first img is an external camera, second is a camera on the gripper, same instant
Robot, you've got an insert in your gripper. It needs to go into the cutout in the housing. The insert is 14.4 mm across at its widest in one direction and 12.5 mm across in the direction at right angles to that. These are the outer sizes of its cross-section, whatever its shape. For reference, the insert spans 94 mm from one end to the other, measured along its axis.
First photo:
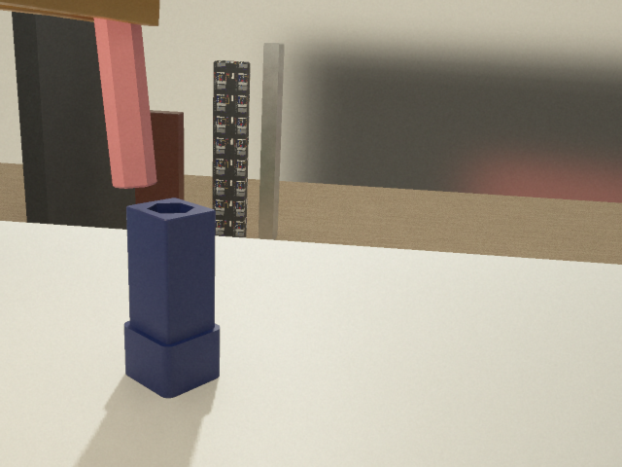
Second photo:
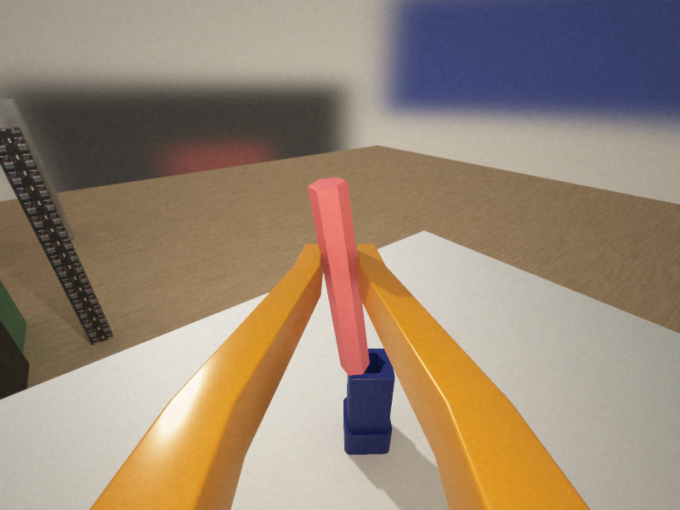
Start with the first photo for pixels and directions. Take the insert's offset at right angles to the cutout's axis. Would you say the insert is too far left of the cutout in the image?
Yes
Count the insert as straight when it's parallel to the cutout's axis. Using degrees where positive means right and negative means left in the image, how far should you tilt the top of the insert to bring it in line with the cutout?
5°
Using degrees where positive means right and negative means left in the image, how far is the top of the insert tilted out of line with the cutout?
-5°
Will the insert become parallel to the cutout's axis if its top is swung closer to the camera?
yes
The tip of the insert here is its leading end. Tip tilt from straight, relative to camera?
6° toward the camera.
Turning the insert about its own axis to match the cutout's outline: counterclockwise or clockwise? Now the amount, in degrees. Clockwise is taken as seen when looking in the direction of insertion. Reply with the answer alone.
counterclockwise, 2°
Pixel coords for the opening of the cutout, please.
(171, 208)
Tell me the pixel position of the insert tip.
(135, 185)
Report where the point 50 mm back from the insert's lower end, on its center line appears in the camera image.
(118, 31)
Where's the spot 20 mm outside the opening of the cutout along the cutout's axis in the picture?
(170, 149)
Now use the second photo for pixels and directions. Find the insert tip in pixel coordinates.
(355, 365)
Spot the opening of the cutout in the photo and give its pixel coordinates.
(370, 362)
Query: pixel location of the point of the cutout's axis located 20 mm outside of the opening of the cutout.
(372, 334)
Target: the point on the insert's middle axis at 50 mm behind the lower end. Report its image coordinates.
(342, 283)
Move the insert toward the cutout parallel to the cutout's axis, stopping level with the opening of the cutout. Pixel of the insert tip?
(354, 375)
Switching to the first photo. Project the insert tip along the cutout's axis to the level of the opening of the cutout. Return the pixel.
(135, 206)
